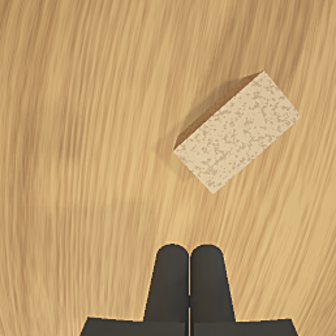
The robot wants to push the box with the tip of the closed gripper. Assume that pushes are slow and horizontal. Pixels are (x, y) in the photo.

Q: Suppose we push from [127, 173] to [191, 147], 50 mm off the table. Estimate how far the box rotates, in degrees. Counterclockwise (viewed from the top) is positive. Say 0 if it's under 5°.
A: 0

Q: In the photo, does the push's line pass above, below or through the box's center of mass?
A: Through it
